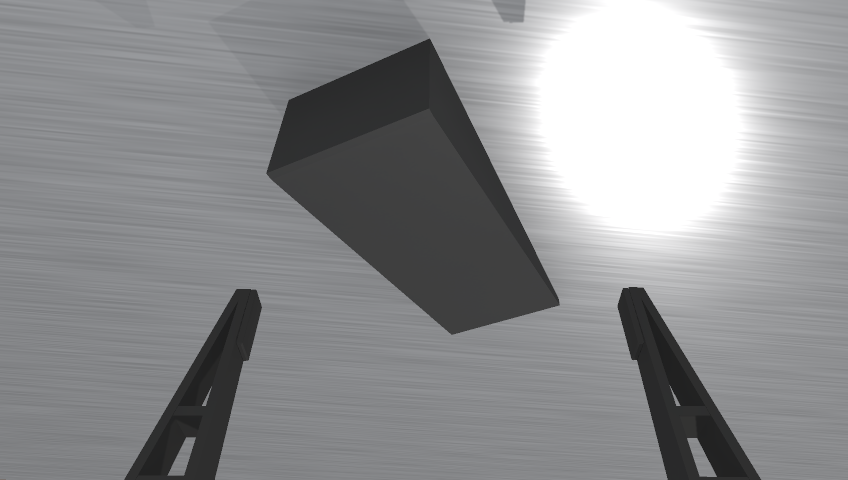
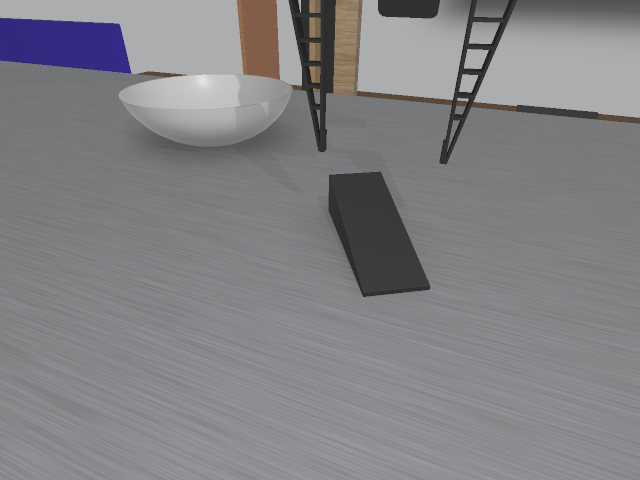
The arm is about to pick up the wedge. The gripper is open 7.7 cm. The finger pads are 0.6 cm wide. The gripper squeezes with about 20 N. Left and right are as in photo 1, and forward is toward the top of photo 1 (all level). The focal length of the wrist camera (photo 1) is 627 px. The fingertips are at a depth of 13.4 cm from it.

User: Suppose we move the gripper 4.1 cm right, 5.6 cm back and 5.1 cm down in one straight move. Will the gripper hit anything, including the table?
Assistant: Yes

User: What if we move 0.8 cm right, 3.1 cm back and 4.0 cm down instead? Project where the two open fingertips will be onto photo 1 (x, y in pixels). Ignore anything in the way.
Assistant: (334, 264) and (596, 263)

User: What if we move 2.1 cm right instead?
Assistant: (356, 297) and (717, 296)

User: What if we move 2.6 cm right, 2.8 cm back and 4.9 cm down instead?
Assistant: (395, 235) and (652, 234)

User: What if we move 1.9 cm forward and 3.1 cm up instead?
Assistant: (198, 369) and (688, 369)

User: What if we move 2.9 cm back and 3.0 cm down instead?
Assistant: (299, 282) and (574, 281)

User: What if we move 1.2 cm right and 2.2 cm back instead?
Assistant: (328, 358) and (652, 357)
